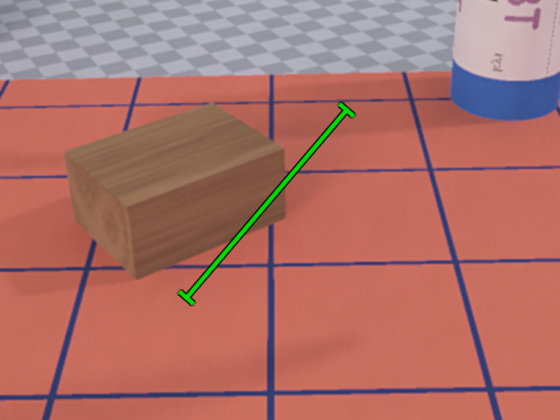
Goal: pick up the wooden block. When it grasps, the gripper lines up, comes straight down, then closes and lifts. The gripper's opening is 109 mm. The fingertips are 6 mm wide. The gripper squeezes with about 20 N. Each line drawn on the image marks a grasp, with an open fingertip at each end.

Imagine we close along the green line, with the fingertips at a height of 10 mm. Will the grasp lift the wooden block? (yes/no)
no
